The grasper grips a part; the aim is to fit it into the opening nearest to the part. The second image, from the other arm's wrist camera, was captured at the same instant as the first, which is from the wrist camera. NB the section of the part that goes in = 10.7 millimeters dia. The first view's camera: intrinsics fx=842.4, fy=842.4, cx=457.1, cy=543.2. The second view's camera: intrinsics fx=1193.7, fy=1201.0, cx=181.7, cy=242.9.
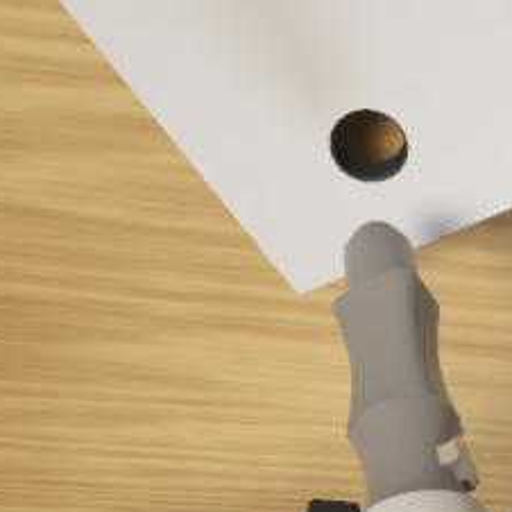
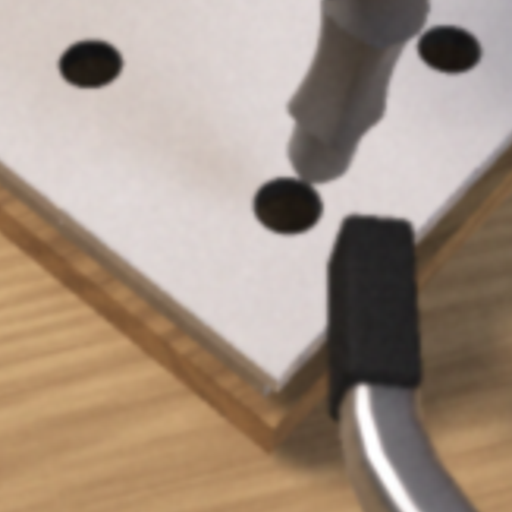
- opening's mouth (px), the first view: (369, 147)
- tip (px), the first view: (375, 240)
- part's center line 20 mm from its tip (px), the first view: (391, 337)
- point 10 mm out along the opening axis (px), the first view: (366, 186)
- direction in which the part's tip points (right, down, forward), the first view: [-0.15, -0.86, 0.49]
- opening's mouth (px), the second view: (287, 205)
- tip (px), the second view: (314, 166)
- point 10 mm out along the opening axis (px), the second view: (291, 172)
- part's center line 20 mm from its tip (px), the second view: (345, 85)
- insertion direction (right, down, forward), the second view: [0.01, 0.54, 0.84]
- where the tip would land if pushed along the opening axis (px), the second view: (306, 223)
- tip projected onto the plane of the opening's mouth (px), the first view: (379, 173)
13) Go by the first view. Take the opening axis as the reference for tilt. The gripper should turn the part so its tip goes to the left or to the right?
So the tip goes to the right.
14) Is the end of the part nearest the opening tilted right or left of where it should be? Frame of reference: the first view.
left
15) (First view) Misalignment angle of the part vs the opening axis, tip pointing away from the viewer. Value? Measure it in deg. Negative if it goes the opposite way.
-1
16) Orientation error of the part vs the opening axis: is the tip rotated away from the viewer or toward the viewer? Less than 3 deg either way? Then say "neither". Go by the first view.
neither
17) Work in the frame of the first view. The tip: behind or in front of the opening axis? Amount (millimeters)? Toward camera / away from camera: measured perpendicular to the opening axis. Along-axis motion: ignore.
behind, 4.4 mm
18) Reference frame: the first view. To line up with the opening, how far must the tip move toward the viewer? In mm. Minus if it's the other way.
4.4
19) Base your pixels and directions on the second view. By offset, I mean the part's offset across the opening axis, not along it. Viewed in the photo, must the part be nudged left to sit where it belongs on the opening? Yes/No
Yes
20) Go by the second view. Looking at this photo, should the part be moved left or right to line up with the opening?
It should be moved left.
